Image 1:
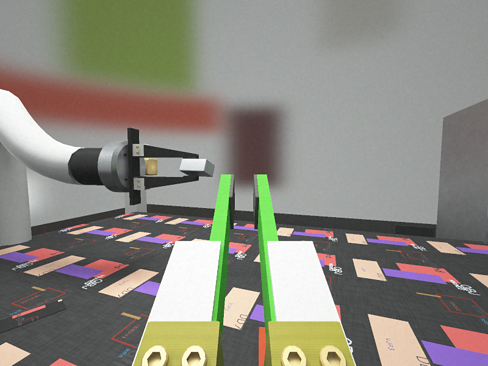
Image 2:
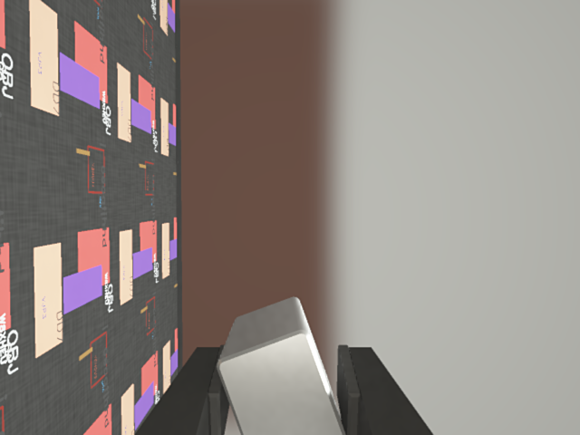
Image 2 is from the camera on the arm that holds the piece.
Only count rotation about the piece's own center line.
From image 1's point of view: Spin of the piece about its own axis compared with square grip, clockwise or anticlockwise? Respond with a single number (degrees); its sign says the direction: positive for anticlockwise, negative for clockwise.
-20
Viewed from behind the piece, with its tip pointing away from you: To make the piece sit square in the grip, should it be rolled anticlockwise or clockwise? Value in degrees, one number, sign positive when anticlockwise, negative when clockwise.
-20
